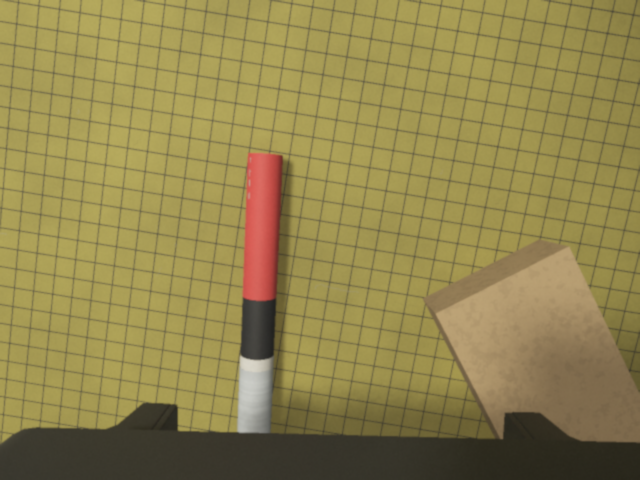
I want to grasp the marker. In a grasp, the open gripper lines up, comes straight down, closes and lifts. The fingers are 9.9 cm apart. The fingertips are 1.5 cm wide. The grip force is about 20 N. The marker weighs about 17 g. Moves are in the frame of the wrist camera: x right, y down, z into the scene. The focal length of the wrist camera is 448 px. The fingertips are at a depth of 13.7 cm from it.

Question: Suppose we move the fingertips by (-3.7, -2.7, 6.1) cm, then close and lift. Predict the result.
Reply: The fingers miss it, and close on air.
